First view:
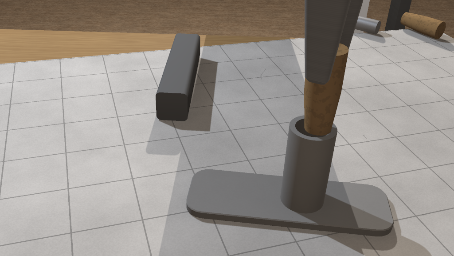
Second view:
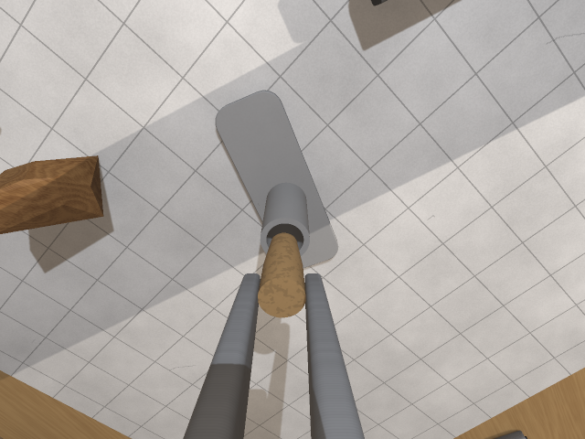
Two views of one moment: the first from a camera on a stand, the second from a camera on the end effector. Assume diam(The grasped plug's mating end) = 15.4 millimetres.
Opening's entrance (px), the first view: (313,127)
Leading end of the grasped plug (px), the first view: (317,128)
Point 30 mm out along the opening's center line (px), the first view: (323,65)
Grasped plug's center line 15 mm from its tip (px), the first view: (321,98)
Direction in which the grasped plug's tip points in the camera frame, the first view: [-0.01, 0.86, 0.52]
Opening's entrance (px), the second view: (285,240)
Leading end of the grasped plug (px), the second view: (283,244)
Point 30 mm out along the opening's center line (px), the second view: (283,281)
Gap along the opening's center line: 0.3 mm
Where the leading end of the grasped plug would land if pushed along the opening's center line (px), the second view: (283,244)
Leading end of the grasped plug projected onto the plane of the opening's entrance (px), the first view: (317,129)
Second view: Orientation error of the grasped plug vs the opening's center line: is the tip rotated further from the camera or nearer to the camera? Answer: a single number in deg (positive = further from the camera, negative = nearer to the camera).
2
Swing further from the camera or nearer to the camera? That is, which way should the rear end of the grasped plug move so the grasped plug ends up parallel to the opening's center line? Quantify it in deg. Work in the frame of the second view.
2 degrees further
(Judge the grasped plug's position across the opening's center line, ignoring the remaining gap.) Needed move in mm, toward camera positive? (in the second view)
2.2 mm
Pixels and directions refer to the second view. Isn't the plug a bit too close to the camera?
No
